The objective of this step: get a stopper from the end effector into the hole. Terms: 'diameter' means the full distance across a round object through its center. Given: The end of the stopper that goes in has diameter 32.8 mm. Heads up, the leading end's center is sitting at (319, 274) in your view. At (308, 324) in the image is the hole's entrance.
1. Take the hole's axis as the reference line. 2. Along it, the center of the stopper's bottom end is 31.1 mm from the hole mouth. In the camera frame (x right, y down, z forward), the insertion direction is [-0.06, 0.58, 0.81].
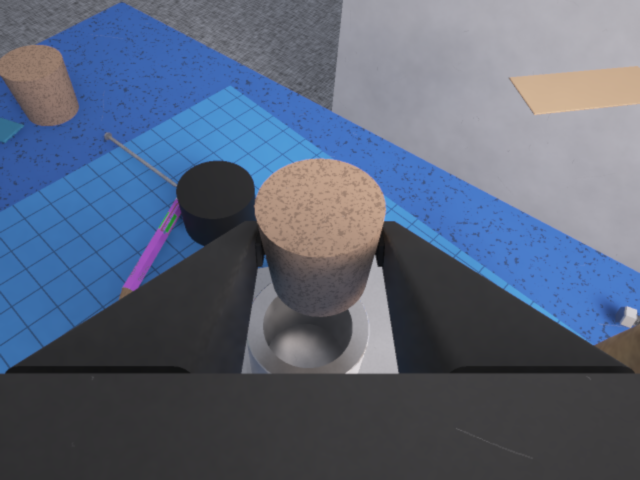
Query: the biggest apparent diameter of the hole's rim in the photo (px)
90 px

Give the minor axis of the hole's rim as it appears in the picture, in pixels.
82 px

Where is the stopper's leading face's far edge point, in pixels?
(323, 236)

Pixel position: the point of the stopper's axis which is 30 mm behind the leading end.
(320, 214)

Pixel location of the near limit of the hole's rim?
(303, 367)

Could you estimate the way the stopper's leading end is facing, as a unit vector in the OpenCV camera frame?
[-0.01, 0.60, 0.80]

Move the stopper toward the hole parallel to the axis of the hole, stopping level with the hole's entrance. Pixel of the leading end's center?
(314, 317)

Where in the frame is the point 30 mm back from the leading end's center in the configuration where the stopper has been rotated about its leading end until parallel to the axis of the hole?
(326, 216)

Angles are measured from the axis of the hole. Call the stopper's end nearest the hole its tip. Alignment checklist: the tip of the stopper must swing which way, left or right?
left

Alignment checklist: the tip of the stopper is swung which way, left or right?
right

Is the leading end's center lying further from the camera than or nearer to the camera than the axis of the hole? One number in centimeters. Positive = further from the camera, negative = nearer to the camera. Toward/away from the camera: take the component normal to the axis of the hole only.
0.32

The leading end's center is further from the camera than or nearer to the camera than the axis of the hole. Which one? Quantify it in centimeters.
Further, 0.32 cm

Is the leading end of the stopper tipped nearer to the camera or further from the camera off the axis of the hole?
Nearer
